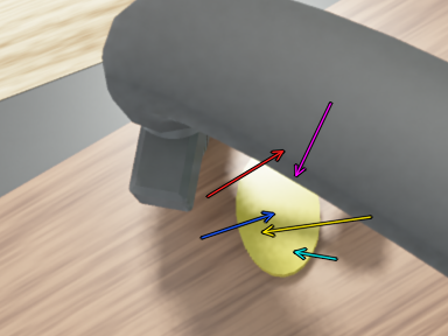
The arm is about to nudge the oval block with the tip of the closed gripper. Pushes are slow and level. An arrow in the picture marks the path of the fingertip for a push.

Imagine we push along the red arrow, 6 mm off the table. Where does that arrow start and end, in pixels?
From (207, 196) to (282, 151)

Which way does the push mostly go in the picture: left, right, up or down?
right

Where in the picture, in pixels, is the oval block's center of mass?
(278, 212)

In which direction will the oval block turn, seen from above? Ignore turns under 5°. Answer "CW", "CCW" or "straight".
CW
